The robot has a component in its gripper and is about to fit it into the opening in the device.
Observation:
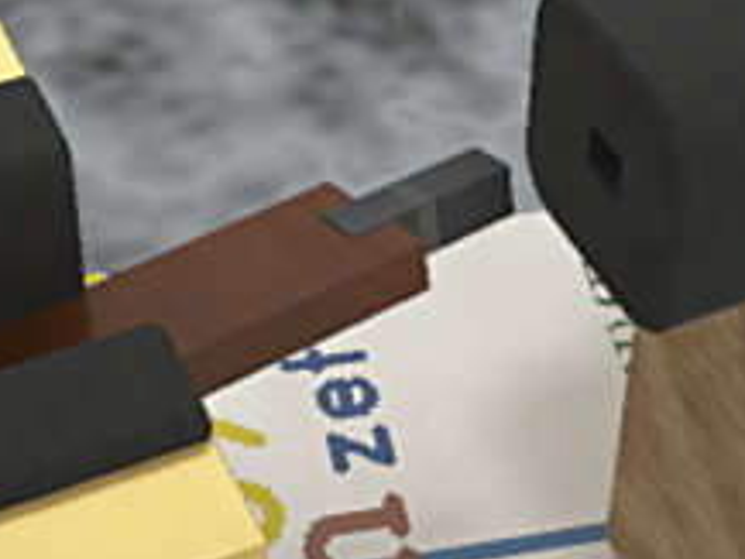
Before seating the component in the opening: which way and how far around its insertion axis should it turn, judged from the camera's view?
clockwise 15°

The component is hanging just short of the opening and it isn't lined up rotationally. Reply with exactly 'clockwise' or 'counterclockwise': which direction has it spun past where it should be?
counterclockwise

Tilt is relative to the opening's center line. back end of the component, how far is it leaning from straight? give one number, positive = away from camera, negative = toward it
-8°

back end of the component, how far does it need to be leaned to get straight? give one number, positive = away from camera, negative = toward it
+8°

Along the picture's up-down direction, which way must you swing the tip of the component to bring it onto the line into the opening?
Downward

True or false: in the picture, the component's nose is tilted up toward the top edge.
True

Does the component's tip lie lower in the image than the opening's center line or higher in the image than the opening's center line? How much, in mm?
higher, 1.2 mm

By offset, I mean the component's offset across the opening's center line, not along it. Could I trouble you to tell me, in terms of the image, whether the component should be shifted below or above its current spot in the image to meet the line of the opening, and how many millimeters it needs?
Below, 1.2 mm
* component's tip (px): [495, 180]
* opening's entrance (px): [603, 164]
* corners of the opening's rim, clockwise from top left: [590, 122], [622, 160], [616, 206], [586, 168]
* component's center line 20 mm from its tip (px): [241, 296]
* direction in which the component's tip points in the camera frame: [0.82, -0.34, 0.46]
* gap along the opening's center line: 7.7 mm
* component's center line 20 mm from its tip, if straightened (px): [216, 267]
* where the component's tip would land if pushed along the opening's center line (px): [595, 148]
